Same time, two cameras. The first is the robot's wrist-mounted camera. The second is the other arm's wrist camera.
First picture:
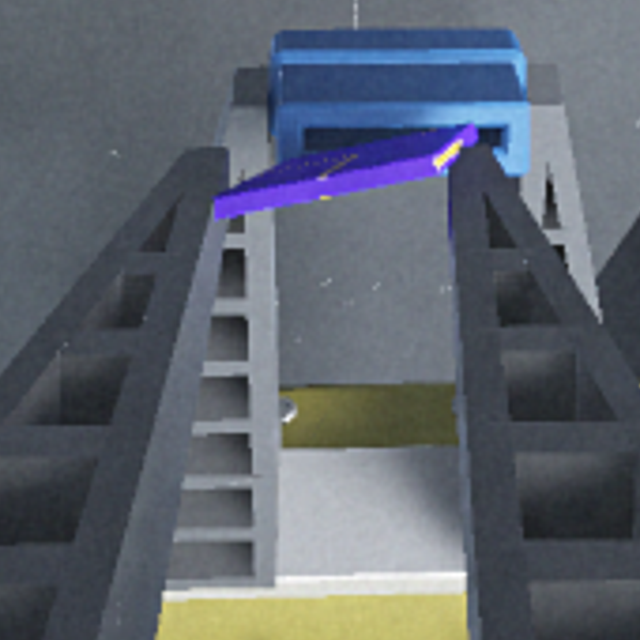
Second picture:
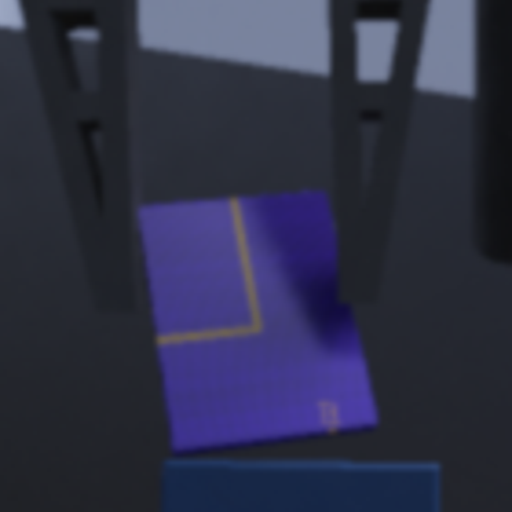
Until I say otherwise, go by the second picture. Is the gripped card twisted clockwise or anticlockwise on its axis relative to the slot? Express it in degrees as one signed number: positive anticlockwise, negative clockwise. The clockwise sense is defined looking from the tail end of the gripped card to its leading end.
14

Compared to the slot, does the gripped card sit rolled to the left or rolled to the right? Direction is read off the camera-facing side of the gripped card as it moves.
right

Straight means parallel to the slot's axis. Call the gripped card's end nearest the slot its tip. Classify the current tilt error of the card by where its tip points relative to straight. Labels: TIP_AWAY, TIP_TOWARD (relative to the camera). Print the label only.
TIP_TOWARD

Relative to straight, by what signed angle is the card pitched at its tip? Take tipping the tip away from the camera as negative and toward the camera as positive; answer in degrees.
+18°

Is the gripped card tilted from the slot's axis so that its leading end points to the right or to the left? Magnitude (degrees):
12° right

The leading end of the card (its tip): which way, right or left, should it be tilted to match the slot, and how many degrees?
Left, 12°

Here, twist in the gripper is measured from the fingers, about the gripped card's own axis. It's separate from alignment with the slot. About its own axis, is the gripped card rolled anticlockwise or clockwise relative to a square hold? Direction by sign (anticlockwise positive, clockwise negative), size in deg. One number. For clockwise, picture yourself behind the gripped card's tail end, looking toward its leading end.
12

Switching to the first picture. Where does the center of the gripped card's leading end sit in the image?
[380, 149]

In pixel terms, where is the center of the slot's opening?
[403, 141]

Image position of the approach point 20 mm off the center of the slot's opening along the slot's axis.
[413, 216]

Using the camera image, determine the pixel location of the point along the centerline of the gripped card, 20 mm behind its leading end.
[346, 171]

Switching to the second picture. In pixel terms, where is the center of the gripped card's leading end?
[277, 441]

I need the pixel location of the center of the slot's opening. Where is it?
[302, 462]

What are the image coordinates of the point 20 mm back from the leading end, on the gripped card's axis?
[248, 286]

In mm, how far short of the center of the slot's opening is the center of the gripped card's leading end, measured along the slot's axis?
2 mm

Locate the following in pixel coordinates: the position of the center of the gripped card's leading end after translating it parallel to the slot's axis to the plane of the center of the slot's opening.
[276, 462]

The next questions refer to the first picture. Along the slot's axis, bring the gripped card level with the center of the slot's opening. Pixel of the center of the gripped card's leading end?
[379, 141]

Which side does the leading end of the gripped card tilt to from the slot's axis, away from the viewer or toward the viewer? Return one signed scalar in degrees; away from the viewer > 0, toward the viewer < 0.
19

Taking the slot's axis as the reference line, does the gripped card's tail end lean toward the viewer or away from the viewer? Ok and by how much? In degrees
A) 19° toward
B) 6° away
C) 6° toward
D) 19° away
A
